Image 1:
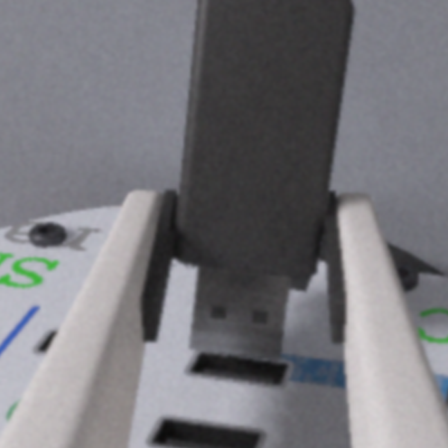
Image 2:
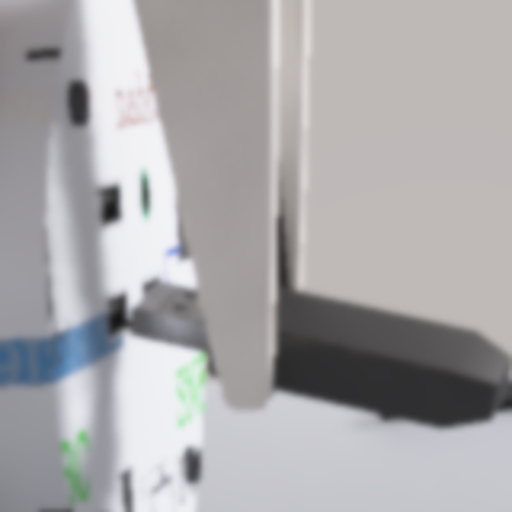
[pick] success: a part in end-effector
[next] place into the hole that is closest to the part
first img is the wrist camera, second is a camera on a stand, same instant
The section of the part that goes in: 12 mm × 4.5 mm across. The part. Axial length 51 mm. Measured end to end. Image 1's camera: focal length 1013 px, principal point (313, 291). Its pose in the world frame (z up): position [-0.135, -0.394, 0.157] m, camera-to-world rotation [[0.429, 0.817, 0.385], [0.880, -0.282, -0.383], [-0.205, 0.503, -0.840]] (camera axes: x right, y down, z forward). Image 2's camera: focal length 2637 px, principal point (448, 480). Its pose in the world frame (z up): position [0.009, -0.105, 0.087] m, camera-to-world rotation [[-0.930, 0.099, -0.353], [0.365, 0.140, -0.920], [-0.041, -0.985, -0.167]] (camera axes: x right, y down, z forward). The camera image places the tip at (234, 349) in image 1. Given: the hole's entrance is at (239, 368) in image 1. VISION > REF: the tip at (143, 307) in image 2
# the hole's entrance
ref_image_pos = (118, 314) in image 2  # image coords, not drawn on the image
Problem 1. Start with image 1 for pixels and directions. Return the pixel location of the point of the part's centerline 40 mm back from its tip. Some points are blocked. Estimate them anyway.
(272, 39)

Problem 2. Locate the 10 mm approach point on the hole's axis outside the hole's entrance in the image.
(238, 305)

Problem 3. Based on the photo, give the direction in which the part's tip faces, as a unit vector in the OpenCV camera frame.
[-0.14, 0.94, 0.31]

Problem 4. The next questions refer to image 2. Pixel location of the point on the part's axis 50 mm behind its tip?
(496, 387)

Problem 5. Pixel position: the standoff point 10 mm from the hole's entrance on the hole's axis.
(189, 311)

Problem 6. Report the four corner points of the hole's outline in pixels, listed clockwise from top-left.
(106, 300), (127, 290), (129, 327), (108, 338)

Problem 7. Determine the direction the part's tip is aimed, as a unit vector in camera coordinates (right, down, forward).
[-0.97, -0.22, 0.13]

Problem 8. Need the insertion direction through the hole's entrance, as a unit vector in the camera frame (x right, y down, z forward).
[-0.99, 0.02, 0.11]

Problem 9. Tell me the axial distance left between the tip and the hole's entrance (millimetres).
3.5 mm

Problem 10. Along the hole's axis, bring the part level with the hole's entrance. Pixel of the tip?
(118, 308)

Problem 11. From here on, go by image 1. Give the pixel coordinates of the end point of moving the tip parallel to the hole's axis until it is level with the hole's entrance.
(235, 371)

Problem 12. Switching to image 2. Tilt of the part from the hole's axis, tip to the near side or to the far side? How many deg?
far side, 3°

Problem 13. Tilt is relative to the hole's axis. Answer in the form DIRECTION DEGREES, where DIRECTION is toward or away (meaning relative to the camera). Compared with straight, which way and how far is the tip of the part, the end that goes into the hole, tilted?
away 3

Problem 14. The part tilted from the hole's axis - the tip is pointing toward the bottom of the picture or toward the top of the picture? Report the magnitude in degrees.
up, 14°

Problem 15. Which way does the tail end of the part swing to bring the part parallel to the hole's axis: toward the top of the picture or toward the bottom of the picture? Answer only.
up

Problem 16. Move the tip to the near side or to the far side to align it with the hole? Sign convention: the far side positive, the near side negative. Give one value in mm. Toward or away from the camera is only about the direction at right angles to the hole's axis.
-0.3

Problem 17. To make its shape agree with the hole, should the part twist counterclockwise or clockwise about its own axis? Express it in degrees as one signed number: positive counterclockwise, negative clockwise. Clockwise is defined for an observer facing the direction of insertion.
-13

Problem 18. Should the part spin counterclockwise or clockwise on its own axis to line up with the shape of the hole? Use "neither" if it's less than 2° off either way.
clockwise

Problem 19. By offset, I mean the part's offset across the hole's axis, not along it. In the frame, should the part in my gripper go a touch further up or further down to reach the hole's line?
down
